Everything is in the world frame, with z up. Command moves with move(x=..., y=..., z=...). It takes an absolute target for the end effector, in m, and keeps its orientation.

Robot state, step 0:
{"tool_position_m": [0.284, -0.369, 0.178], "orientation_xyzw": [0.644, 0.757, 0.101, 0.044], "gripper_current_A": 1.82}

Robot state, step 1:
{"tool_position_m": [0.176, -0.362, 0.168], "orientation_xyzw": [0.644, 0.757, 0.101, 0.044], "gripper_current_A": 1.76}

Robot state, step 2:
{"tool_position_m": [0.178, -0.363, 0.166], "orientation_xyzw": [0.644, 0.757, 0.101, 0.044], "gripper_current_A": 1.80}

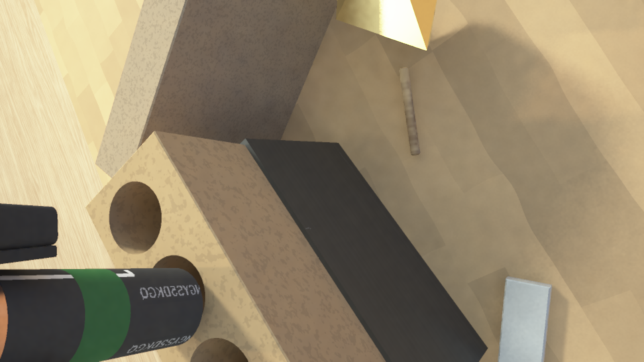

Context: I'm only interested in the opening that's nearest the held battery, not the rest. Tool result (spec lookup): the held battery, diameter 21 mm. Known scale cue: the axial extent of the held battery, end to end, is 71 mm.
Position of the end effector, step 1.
[0.176, -0.362, 0.168]
